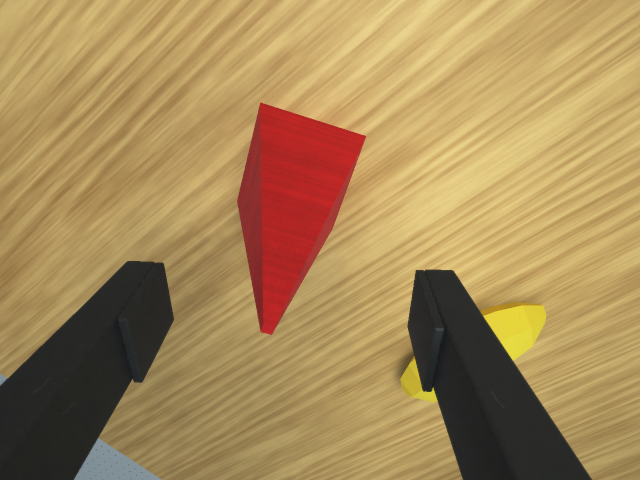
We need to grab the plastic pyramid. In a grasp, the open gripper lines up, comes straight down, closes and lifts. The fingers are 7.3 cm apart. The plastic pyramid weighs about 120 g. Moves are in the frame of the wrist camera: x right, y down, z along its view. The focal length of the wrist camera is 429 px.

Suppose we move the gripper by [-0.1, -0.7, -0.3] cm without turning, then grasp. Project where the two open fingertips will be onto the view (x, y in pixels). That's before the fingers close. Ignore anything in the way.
[164, 268] and [411, 275]

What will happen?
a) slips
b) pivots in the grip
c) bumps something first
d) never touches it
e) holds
e
